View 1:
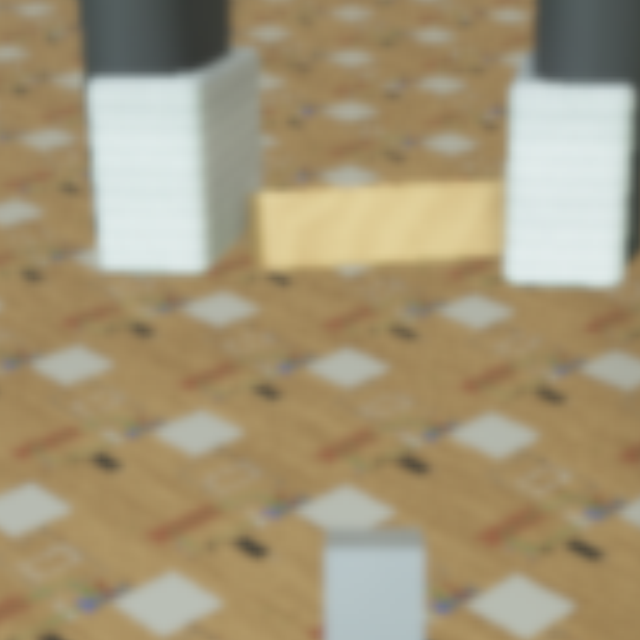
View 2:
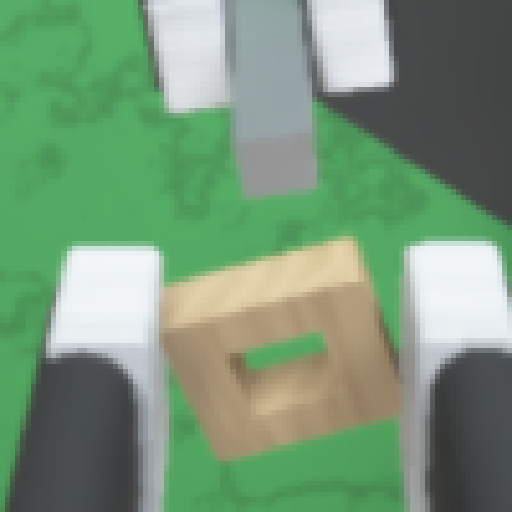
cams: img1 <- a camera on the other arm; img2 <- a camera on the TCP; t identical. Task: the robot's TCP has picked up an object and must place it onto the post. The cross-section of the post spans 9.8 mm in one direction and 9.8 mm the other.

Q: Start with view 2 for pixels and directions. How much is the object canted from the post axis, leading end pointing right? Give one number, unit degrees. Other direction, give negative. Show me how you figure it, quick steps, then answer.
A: Leading end at (281, 329)
10 mm back along its center line: (289, 397)
If it were straight, that would be at (284, 398)
The difference has a component of 4.8 px right
At about 9.18 px/mm, that's 4.8 / 9.18 = 0.5 mm
Its tail end leans asin(0.5 / 10) = 3° that way, so its leading end points left
Final answer: -3

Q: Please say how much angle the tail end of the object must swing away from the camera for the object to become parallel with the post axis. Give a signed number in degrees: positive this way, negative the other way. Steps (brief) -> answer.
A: Leading end at (281, 329)
10 mm back along its center line: (289, 397)
If it were straight, that would be at (284, 398)
The difference has a component of 0.6 px toward the camera
At about 6.04 px/mm, that's 0.6 / 6.04 = 0.1 mm
Its tail end leans asin(0.1 / 10) = 1° that way, so its leading end points away from the camera
Final answer: 1

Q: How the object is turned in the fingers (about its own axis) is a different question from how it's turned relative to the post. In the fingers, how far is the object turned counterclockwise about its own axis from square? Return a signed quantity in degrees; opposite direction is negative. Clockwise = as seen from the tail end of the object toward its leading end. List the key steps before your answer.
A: Across its leading end, its midline runs from (185, 354) to (379, 303)
Square in the fingers, that would run from (180, 336) to (382, 322)
So it's rolled about 16° counterclockwise
Final answer: 16

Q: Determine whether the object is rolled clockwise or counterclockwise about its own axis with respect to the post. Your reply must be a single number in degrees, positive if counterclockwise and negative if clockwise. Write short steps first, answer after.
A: Across its leading end, its midline runs from (185, 354) to (379, 303)
Matched to the post, that would run from (182, 345) to (381, 313)
So it's rolled about 8° counterclockwise
Final answer: 8
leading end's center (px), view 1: (374, 258)
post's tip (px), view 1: (374, 537)
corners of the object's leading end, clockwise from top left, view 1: (248, 260), (467, 246), (518, 255), (265, 271)
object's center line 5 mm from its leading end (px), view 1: (371, 205)
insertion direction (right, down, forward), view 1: [0.00, 0.98, 0.22]
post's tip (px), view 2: (275, 166)
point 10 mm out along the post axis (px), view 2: (277, 220)
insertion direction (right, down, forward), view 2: [-0.05, -0.61, 0.79]
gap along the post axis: 27.8 mm
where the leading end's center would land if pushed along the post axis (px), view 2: (276, 167)
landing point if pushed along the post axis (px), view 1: (374, 537)

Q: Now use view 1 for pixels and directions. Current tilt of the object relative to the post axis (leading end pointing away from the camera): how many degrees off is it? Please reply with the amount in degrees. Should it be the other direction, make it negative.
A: 0
